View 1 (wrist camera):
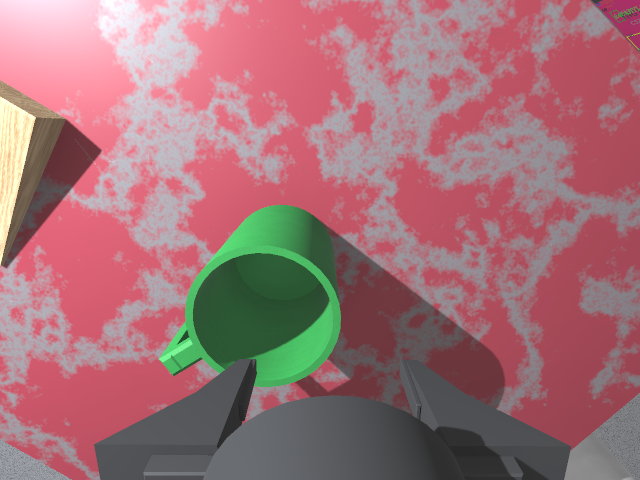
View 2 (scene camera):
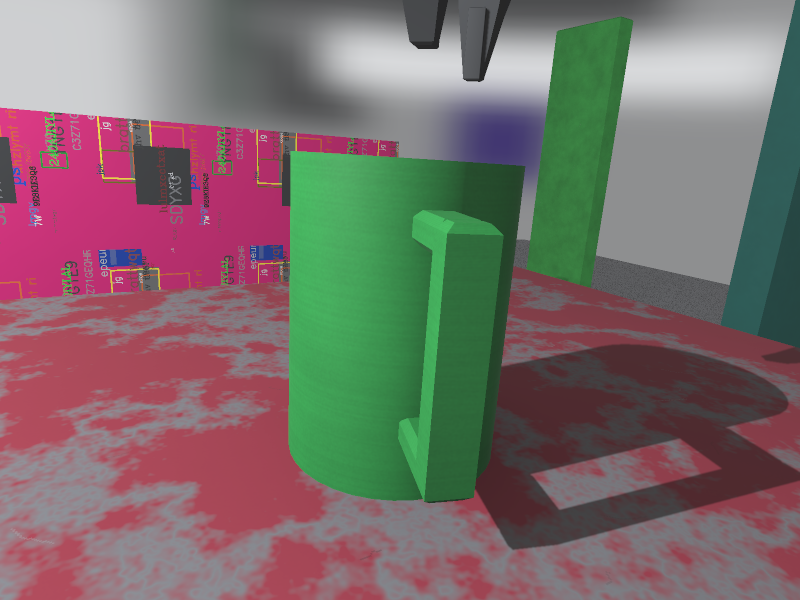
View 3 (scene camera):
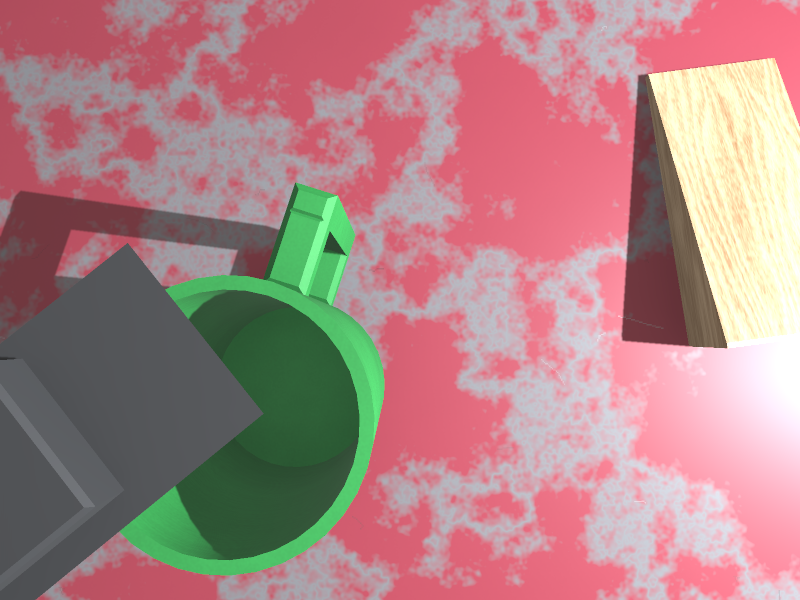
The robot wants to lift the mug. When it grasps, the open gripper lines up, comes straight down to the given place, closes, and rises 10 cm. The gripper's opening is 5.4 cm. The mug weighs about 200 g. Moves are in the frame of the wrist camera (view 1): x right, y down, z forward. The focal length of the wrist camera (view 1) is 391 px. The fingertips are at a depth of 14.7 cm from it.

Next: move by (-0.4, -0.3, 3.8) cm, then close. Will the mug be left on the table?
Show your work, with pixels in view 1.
Open fingertips: (262, 334) and (375, 334)
Their height above the table: 8.9 cm
Way in: clear.
The fingers overlap it by 0.6 cm from their tips.
Width at the pads: 0.6 cm
Once gripped, the pads press on it head-on.
Weight: about 200 g
Center of mass: (266, 282), 3.7 cm horizontally from the middle of where it's gripped
The pads can hold that.
Answer: No.

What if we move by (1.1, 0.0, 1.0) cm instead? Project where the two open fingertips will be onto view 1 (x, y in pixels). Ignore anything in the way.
(287, 358) and (421, 358)

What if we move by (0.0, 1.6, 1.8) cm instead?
(263, 390) and (391, 390)

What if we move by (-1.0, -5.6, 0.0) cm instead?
(229, 216) and (372, 217)

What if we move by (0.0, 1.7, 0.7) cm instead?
(259, 403) and (396, 404)

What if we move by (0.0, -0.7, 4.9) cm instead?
(272, 320) and (379, 321)

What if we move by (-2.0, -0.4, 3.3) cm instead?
(225, 334) and (342, 334)

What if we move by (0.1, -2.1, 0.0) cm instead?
(258, 310) and (401, 311)

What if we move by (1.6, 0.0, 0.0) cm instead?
(297, 366) and (441, 367)
